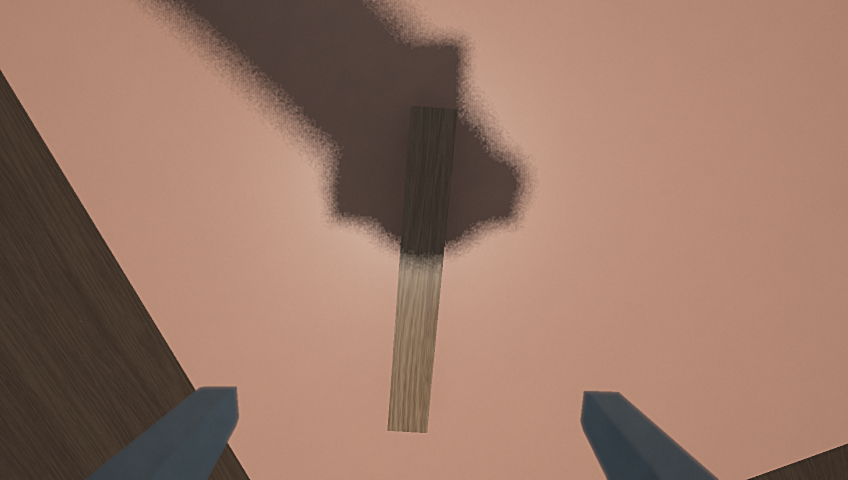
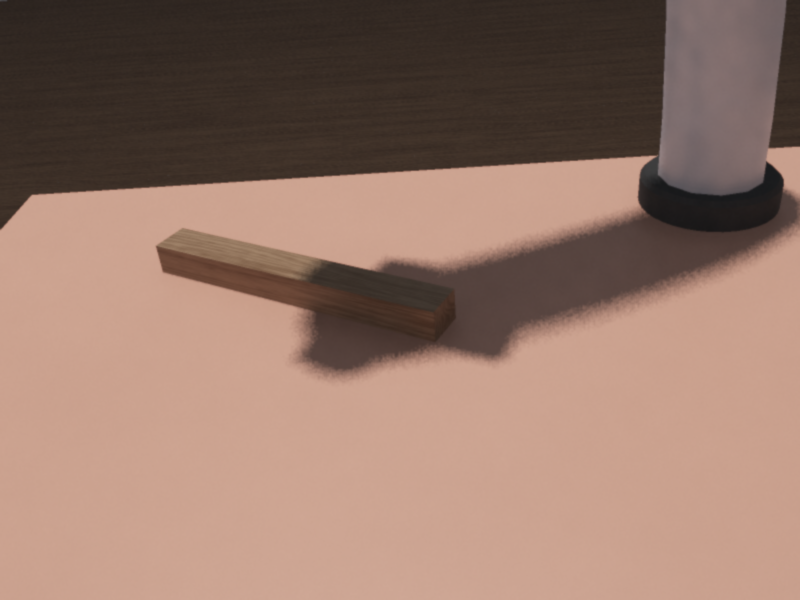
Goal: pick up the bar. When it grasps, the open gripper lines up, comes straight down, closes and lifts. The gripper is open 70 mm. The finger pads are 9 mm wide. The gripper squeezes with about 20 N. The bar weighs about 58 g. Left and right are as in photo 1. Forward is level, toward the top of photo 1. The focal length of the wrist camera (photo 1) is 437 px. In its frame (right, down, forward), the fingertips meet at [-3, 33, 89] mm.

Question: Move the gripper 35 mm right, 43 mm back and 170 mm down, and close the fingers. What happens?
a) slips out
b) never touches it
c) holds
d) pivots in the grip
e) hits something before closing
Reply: e

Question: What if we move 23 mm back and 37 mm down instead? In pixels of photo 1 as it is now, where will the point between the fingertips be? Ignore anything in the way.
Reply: [413, 398]
